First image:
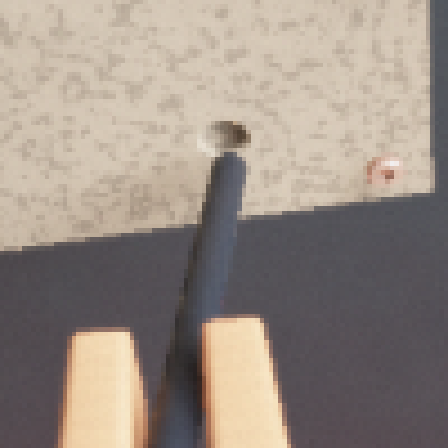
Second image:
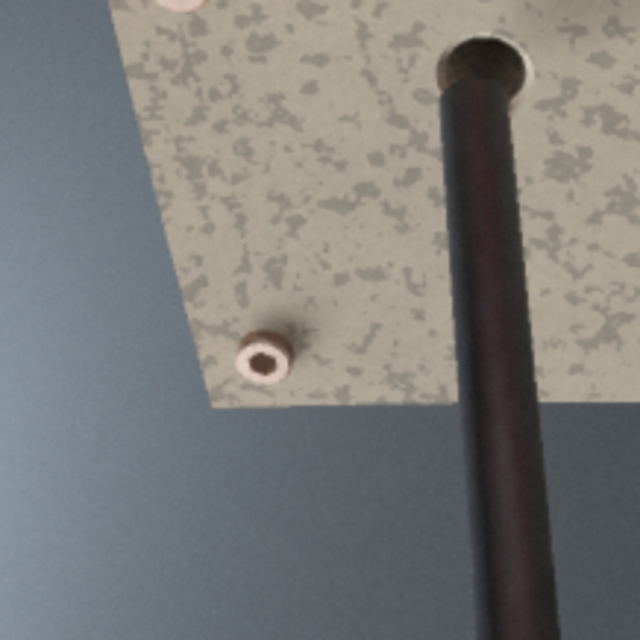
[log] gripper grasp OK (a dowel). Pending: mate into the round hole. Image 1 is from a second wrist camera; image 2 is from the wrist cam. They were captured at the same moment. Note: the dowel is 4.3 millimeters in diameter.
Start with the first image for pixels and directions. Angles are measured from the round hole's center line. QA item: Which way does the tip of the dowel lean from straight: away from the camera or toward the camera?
The tip leans 20° away from the camera.
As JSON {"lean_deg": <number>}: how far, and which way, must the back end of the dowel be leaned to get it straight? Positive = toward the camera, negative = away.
{"lean_deg": -20}
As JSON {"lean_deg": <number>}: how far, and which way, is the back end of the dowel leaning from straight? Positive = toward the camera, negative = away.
{"lean_deg": 20}
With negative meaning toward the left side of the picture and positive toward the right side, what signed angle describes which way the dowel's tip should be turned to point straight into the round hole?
-8°
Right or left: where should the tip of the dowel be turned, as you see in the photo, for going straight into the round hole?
left
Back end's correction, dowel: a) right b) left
a
